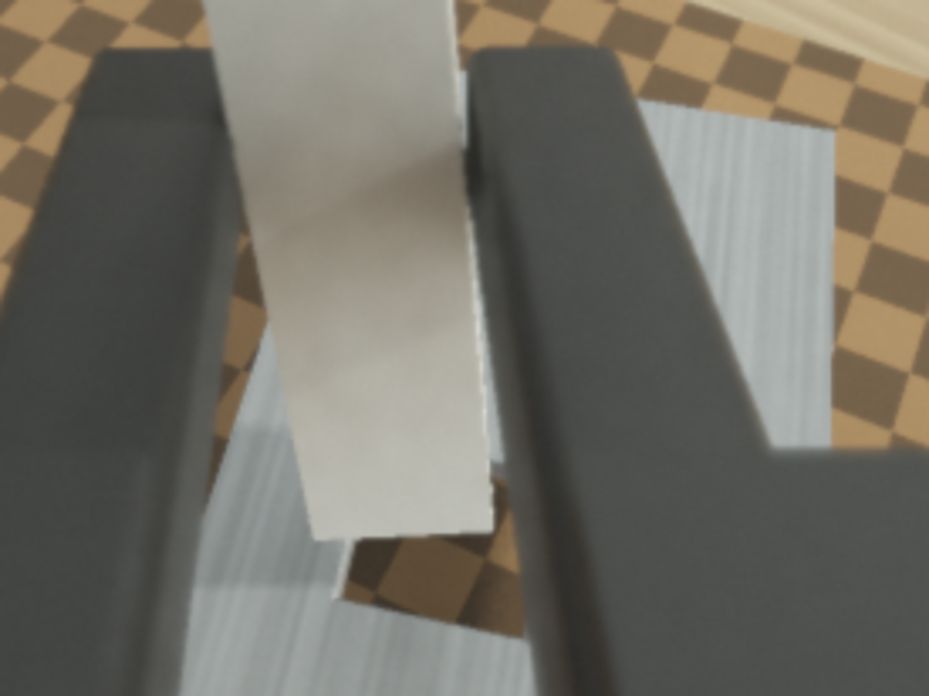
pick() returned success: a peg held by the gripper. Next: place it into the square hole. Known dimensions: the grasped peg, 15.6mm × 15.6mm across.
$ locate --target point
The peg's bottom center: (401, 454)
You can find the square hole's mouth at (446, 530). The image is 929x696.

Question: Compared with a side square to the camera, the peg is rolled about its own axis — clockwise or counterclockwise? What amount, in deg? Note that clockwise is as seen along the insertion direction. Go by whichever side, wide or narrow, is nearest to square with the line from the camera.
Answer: clockwise, 6°

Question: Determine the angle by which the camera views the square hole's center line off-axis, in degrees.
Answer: 33°

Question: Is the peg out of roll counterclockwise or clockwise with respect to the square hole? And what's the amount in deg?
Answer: counterclockwise, 13°

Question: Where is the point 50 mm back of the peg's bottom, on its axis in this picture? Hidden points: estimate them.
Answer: (351, 90)

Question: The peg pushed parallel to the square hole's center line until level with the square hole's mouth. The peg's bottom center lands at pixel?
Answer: (400, 525)

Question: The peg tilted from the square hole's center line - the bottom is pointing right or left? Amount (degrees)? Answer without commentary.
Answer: right, 5°

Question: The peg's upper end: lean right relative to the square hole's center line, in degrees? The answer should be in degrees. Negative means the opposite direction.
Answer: -5

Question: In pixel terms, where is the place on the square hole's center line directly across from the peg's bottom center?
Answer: (449, 458)

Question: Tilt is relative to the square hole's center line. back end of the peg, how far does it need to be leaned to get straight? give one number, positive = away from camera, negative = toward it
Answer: +5°

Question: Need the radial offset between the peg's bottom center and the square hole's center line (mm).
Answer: 4.3 mm
